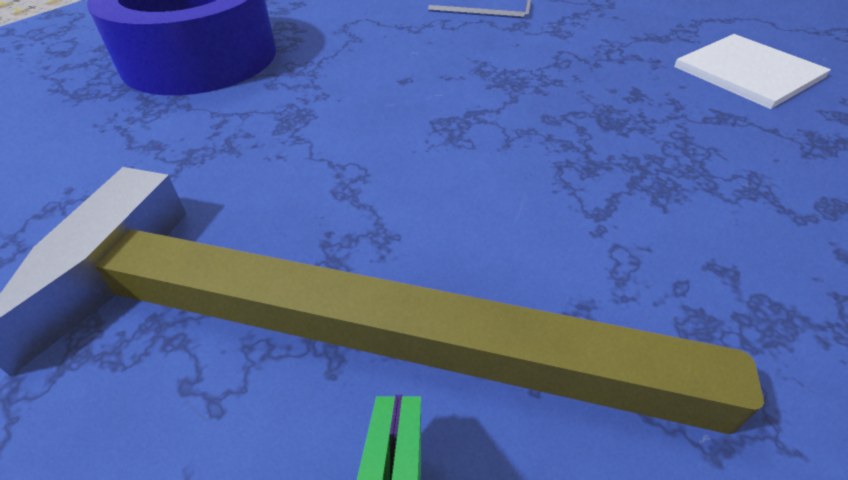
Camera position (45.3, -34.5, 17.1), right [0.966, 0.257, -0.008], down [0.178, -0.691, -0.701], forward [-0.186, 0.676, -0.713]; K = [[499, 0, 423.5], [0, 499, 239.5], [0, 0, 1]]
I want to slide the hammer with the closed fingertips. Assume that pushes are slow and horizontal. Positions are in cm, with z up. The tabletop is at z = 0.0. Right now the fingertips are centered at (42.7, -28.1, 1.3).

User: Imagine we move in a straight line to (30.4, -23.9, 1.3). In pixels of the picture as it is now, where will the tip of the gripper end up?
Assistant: (151, 265)

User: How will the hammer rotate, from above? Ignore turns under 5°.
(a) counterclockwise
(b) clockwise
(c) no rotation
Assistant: a

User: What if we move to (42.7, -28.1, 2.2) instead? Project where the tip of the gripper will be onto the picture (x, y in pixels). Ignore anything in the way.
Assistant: (397, 417)

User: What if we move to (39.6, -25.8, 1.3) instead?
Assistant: (337, 348)

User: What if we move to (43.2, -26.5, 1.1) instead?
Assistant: (428, 393)

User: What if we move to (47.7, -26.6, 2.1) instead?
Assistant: (565, 415)

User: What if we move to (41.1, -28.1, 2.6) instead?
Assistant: (348, 399)
